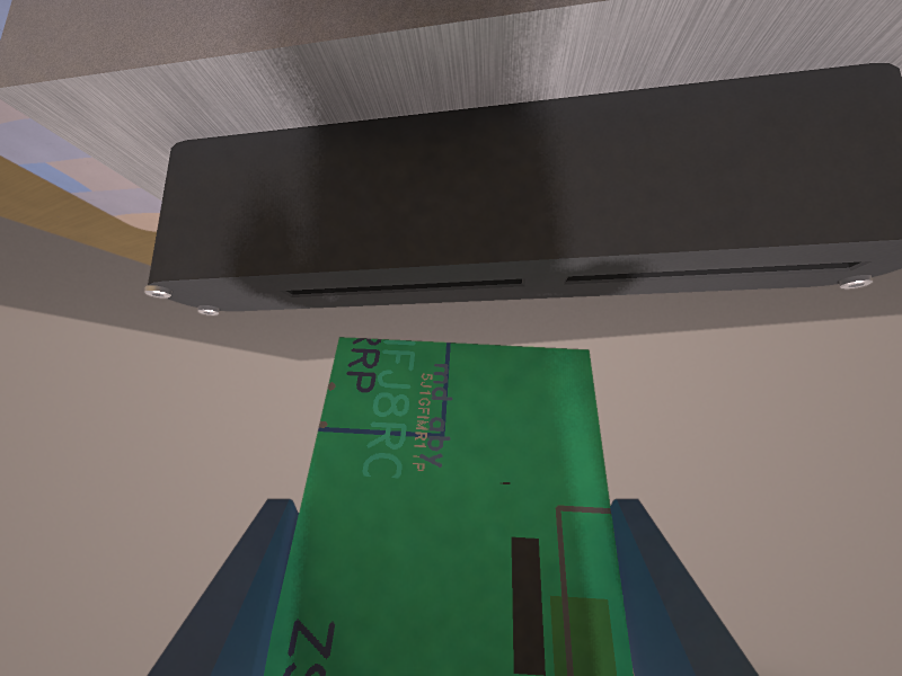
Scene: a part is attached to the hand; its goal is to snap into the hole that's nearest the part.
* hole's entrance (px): [400, 288]
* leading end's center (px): [463, 346]
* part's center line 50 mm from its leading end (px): [453, 549]
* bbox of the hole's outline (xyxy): [283, 279, 522, 296]
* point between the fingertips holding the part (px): [453, 515]
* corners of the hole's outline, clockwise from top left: [283, 291], [522, 279], [522, 285], [292, 296]
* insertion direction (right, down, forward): [0.00, -0.98, 0.21]
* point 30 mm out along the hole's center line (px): [397, 394]
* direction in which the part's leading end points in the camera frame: [0.05, -0.87, 0.49]
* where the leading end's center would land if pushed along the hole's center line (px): [462, 289]
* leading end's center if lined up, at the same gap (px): [398, 346]
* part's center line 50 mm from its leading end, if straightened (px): [464, 540]
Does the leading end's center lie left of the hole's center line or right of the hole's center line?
right
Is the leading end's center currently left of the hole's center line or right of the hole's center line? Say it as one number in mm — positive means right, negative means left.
18.0
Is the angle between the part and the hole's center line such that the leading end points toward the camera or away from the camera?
away
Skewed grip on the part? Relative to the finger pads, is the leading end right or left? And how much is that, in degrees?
right, 3°
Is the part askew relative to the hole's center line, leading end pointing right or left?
right
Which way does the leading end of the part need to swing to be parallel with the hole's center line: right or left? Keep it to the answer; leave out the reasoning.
left
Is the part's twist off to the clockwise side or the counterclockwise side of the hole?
clockwise
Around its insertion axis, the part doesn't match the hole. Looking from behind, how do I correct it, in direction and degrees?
Counter-clockwise by 8°
